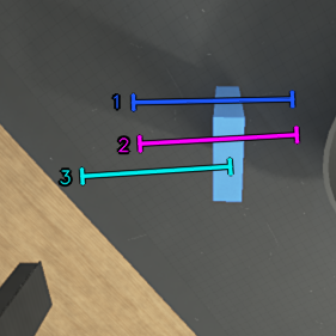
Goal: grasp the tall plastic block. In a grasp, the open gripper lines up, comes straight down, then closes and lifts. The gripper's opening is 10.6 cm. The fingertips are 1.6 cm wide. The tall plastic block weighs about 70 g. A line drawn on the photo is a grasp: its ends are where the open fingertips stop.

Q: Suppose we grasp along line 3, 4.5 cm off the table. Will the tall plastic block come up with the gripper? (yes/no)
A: no
